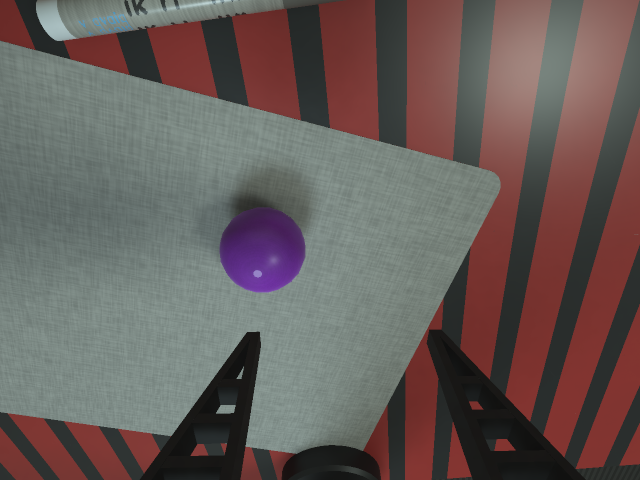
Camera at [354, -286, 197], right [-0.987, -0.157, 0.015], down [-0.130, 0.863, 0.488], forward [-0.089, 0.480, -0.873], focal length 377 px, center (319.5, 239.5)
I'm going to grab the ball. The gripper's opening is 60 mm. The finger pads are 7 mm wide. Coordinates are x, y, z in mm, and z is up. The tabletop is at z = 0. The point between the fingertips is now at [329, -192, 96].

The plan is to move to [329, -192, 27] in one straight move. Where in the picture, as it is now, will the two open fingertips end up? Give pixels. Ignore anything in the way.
[276, 242] and [392, 241]

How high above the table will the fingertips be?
27 mm

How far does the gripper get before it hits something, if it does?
About 53 mm
